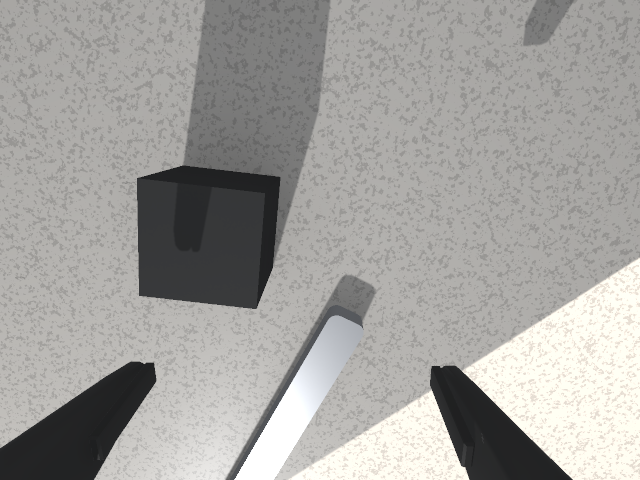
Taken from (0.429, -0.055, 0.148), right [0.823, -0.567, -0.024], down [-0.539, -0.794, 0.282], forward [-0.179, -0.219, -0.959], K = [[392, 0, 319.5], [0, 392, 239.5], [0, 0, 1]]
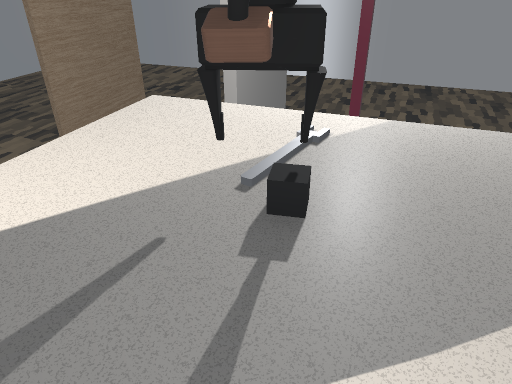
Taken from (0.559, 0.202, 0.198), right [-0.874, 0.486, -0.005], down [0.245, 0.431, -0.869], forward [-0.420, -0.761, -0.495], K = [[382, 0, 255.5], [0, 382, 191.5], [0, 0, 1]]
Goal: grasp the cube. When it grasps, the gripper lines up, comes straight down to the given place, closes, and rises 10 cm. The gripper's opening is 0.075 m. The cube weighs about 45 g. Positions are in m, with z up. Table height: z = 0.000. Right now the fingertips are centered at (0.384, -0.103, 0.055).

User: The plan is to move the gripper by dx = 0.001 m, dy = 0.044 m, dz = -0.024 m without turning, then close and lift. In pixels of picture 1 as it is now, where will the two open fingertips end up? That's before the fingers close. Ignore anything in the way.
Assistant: (97, 219) and (340, 220)

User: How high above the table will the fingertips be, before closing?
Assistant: 0.031 m

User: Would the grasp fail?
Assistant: No.

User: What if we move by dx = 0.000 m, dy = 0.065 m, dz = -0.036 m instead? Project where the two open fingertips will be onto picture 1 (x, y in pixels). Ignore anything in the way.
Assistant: (71, 161) and (300, 161)

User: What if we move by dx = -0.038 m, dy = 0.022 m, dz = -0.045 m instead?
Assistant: (93, 307) and (285, 309)

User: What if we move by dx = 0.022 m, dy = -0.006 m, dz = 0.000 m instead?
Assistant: (232, 347) and (514, 350)

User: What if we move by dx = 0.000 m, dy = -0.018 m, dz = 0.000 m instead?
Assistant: (197, 416) and (462, 420)

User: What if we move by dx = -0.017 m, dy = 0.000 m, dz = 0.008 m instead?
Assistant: (94, 420) and (381, 425)

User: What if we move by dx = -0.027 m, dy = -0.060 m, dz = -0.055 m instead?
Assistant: (249, 422) and (415, 424)

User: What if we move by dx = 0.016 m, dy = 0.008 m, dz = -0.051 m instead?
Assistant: (228, 257) and (422, 258)

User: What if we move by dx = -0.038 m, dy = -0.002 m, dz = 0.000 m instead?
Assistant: (63, 436) and (318, 441)
